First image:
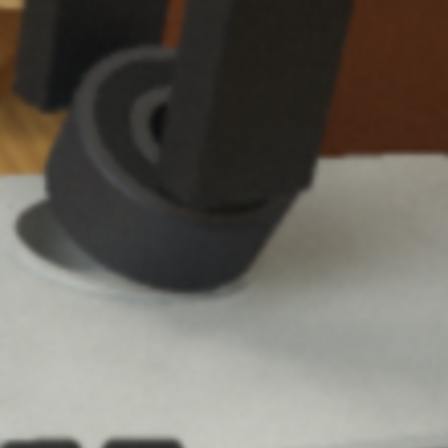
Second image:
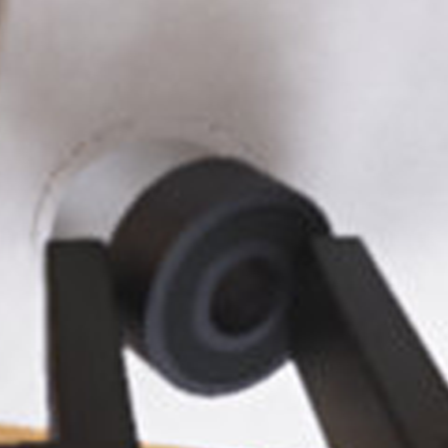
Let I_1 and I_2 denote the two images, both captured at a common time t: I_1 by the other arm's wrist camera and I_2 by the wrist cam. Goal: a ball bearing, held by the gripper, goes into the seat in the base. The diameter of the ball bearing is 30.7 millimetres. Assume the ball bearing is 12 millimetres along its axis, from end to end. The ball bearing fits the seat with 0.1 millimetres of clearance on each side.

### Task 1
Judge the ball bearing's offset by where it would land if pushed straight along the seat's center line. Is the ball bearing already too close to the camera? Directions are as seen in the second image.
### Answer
No

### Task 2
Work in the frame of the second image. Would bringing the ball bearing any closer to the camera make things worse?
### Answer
No

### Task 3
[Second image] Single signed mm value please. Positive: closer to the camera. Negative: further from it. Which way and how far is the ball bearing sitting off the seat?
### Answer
-1.5

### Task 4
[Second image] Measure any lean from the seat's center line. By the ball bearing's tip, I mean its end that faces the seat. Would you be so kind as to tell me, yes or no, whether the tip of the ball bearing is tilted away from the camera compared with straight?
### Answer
No

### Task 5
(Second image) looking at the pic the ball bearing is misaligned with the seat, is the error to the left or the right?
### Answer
to the right

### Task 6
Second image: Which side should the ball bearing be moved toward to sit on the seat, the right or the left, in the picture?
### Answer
left

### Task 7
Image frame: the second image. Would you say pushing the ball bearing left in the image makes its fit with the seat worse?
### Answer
No

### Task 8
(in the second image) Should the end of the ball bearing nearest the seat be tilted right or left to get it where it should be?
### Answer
right

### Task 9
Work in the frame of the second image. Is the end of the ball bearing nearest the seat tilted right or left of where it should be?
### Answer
left

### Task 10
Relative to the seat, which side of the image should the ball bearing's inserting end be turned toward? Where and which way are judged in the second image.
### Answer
Right
